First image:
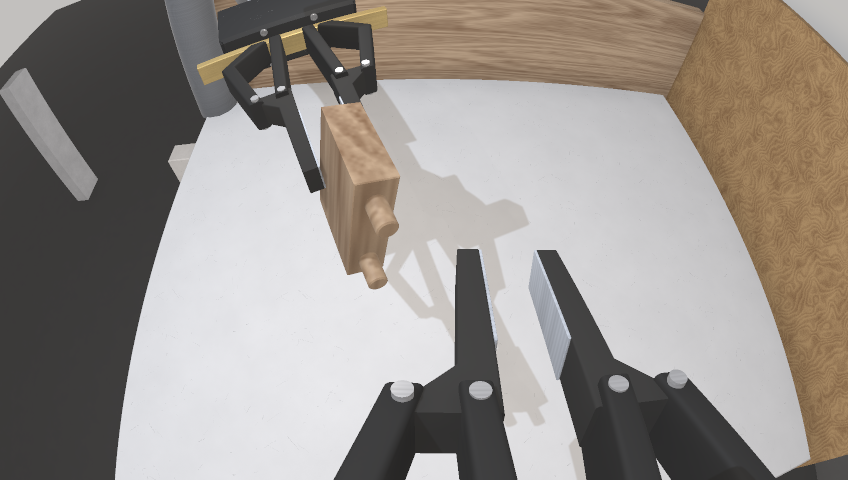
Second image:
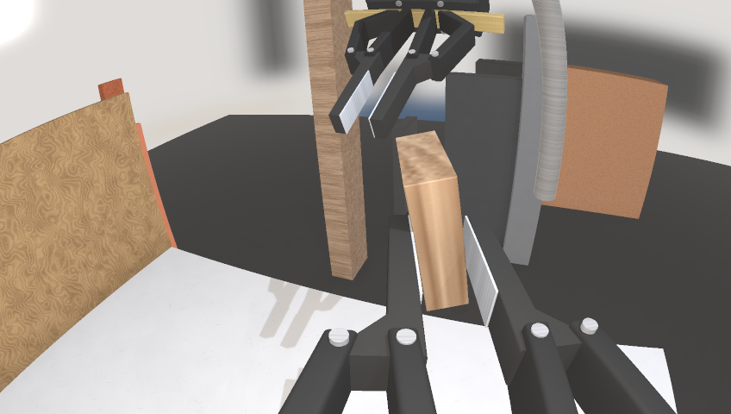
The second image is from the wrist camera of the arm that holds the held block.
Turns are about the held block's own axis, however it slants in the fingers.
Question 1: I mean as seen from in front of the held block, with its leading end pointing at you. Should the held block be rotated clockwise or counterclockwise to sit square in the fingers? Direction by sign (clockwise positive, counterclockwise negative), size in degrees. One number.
-13
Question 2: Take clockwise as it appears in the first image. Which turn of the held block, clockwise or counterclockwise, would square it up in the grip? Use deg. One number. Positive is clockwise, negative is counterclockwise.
-13
